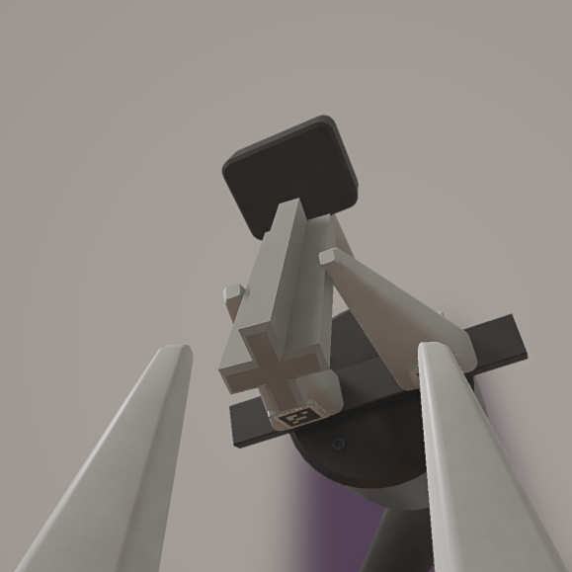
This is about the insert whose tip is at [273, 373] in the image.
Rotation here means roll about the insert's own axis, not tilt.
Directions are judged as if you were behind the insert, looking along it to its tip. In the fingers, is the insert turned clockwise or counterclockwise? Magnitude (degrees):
counterclockwise, 5 degrees
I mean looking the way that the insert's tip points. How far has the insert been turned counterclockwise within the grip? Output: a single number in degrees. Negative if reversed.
5
